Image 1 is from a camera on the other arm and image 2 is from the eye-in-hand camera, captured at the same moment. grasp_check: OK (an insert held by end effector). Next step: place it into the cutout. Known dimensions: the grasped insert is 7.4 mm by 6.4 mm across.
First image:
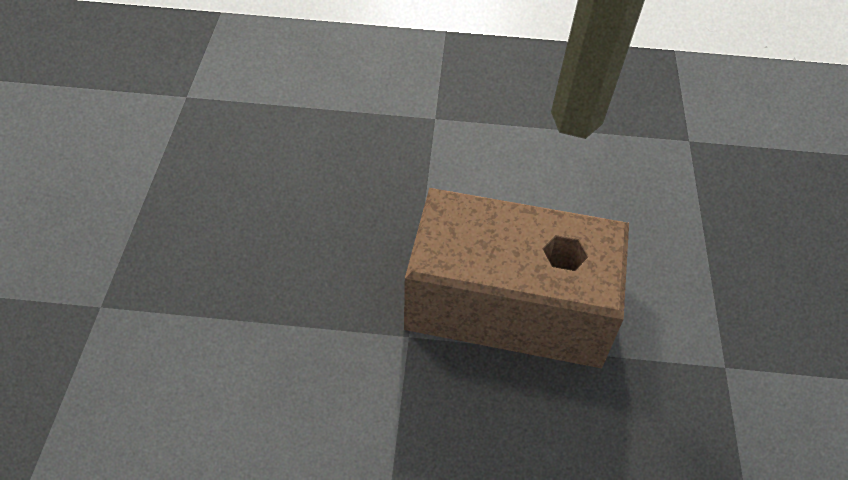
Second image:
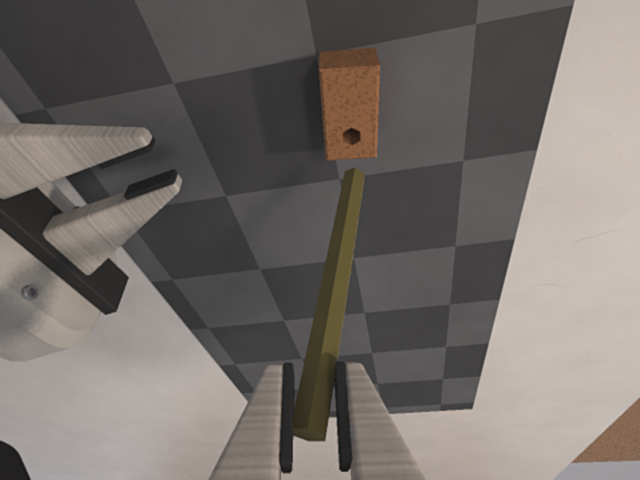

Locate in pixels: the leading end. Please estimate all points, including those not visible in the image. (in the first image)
(576, 117)
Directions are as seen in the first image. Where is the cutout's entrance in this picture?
(565, 253)
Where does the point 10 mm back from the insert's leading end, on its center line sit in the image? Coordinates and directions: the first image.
(590, 70)
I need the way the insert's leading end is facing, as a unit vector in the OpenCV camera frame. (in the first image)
[0.00, 0.47, 0.88]
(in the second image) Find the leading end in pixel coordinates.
(354, 176)
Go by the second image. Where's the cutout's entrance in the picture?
(351, 136)
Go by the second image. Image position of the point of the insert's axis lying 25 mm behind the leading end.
(344, 230)
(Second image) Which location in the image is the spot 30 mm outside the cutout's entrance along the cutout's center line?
(355, 183)
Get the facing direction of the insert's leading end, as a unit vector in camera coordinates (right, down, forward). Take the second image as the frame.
[0.17, -0.71, 0.68]
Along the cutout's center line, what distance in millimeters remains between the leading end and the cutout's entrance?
31.6 mm
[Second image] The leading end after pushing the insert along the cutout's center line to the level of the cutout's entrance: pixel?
(349, 127)
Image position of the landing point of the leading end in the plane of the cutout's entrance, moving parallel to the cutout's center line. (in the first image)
(542, 251)
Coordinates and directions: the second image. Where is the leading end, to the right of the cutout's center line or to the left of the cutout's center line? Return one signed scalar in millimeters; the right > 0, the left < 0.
-0.3
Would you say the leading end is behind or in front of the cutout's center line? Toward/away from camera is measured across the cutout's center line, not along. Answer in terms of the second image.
In front
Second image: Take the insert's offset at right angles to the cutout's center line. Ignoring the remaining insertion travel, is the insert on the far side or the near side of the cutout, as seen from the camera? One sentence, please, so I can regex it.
It is on the near side.
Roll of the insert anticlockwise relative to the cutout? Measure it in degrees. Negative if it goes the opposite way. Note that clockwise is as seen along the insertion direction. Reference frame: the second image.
-4.6
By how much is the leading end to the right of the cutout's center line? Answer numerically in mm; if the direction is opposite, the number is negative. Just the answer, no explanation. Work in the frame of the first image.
-3.8
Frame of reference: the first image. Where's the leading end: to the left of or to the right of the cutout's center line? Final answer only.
Left
